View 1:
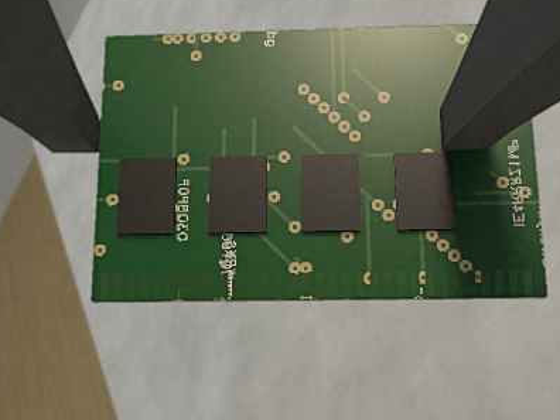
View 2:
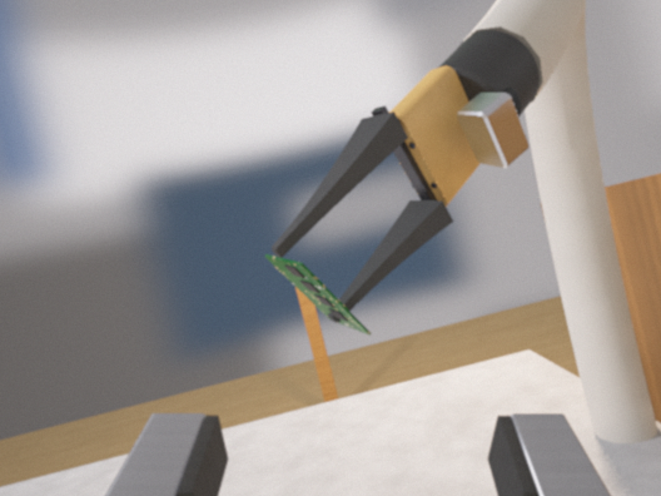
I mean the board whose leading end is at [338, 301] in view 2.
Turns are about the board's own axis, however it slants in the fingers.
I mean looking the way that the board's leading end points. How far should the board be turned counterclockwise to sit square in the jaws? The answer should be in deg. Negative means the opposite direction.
5
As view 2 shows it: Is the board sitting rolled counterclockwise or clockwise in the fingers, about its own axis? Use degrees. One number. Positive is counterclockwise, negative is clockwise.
5
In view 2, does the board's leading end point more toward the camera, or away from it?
Toward
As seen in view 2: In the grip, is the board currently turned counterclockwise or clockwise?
Counterclockwise
